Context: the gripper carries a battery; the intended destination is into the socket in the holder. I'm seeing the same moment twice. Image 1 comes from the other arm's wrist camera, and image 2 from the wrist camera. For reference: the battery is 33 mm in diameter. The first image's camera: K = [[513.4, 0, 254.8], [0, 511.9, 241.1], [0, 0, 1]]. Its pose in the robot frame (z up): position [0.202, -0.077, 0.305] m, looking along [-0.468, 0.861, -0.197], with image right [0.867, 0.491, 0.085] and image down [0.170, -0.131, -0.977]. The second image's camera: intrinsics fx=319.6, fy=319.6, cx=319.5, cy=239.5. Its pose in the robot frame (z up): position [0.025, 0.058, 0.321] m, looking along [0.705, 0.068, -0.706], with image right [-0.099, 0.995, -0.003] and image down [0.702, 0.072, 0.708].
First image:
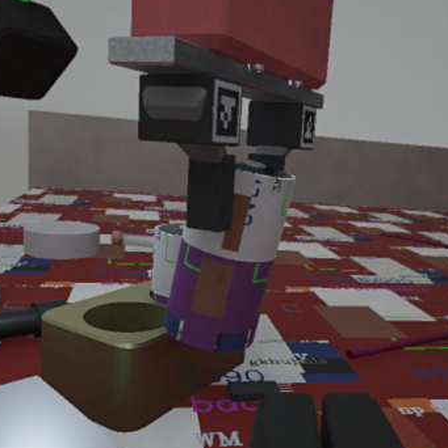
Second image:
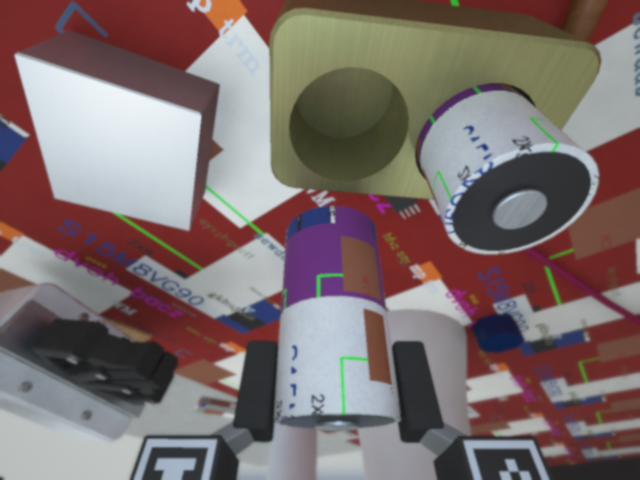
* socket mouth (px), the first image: [129, 315]
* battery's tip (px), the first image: [209, 330]
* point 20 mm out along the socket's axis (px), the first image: [131, 267]
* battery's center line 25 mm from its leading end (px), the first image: [224, 266]
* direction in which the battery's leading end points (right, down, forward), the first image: [-0.24, 0.94, 0.25]
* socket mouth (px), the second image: [348, 131]
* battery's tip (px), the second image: [330, 234]
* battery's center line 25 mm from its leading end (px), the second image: [332, 296]
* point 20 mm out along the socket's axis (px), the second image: [353, 168]
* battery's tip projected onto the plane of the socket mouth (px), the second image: [330, 226]
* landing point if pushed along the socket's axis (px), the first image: [208, 341]
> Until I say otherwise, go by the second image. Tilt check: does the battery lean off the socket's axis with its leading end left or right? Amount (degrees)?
0°
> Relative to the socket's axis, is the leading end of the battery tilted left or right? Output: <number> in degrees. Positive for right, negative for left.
0
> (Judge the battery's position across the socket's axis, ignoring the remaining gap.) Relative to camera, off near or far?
Far
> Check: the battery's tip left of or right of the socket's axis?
left
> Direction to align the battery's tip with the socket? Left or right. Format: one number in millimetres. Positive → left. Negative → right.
-7.9
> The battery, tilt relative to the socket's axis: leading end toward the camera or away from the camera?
toward
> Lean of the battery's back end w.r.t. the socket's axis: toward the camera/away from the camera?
away
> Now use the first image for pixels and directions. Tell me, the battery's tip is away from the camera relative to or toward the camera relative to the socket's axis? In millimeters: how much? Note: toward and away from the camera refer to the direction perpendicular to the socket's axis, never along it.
toward, 24.1 mm
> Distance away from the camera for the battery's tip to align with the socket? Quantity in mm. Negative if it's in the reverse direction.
24.1
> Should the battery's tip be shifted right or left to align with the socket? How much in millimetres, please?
left, 30.1 mm
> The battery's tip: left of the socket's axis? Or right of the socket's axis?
right
